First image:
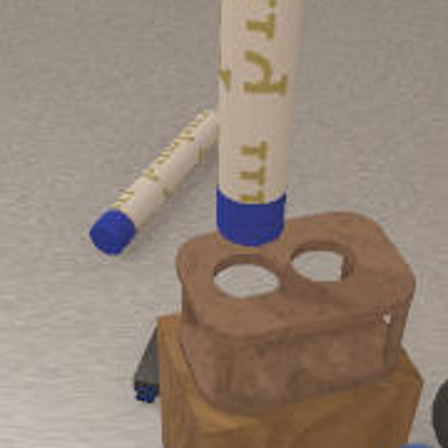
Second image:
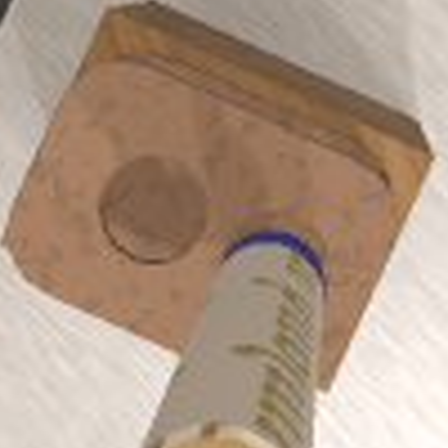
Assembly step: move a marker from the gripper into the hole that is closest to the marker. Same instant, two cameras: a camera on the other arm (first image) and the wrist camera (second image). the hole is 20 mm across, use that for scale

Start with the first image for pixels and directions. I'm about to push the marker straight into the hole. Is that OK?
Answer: Yes. It's lined up and straight, so push it straight in.
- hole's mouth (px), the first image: (247, 275)
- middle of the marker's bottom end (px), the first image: (249, 227)
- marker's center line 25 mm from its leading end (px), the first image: (253, 148)
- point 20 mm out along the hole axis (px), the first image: (250, 219)
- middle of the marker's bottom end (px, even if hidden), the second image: (271, 282)
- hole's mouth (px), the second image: (275, 264)
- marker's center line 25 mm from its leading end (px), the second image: (263, 313)
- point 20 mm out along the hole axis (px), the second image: (270, 286)
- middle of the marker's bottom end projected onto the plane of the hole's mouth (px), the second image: (275, 264)
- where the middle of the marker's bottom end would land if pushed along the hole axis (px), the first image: (247, 275)
